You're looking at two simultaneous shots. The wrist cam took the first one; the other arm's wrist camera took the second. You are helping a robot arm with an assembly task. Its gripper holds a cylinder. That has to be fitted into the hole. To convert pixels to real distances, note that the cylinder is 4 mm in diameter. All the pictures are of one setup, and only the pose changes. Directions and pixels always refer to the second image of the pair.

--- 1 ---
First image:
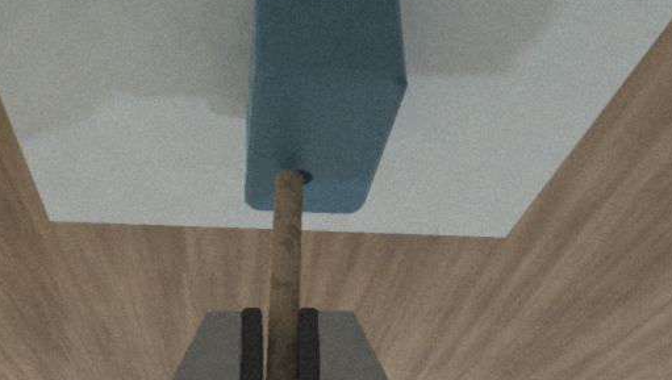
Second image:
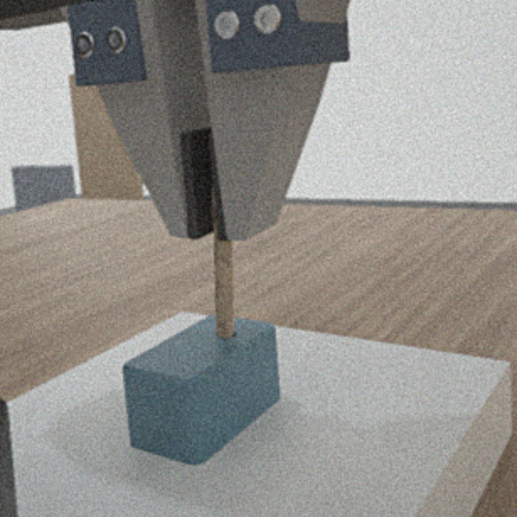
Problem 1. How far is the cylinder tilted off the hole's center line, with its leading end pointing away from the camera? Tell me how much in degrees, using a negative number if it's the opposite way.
-2
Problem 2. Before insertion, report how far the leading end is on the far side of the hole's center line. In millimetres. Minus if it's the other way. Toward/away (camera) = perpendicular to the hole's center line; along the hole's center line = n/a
-2.8
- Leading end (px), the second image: [224, 338]
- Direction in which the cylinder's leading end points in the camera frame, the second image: [0.03, 0.99, 0.11]
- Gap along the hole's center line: 0.2 mm

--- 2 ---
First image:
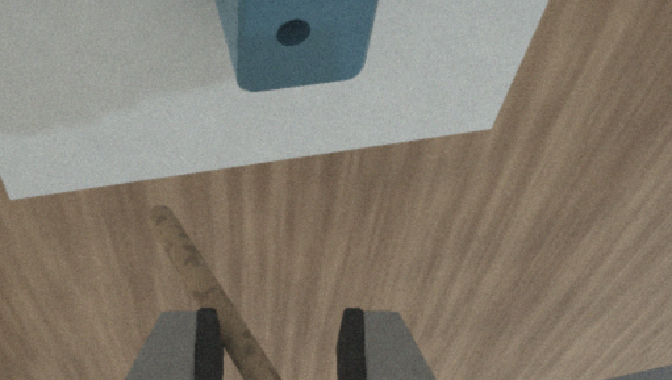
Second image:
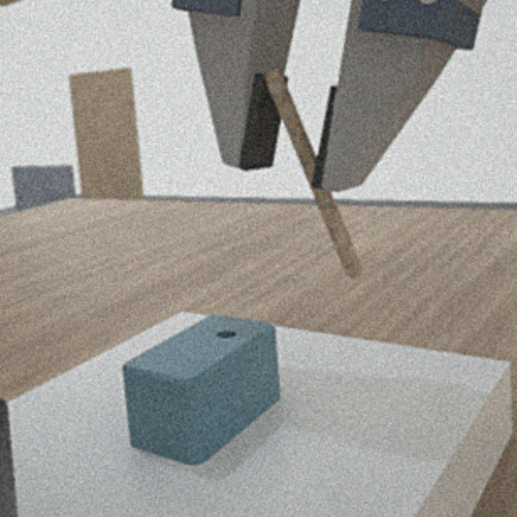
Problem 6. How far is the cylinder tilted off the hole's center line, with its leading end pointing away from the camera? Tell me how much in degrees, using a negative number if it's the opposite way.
-2
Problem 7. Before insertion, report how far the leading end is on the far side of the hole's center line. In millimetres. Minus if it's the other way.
10.4
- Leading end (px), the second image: [356, 277]
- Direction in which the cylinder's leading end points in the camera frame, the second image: [0.39, 0.92, 0.05]
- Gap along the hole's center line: 8.8 mm

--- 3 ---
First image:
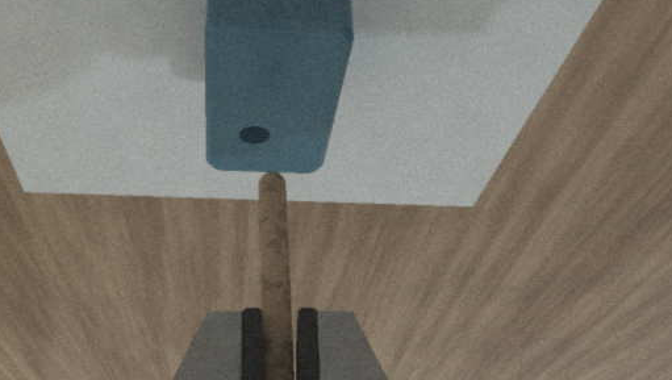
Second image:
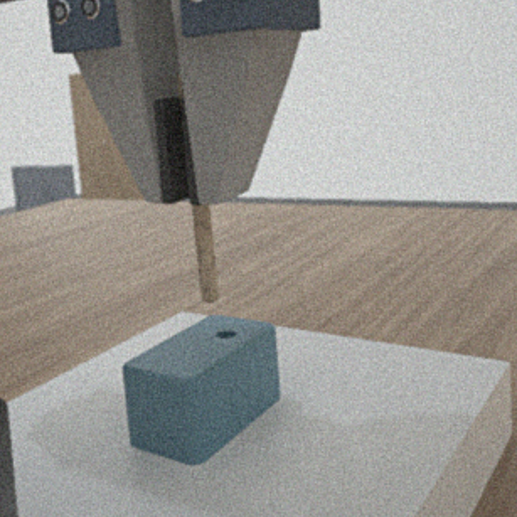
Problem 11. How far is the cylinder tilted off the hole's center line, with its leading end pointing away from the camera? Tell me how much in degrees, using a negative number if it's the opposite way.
-1
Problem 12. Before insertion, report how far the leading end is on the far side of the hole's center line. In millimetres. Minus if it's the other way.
0.3
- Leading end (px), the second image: [211, 302]
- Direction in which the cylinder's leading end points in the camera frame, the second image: [0.11, 0.99, 0.12]
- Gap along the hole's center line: 7.5 mm
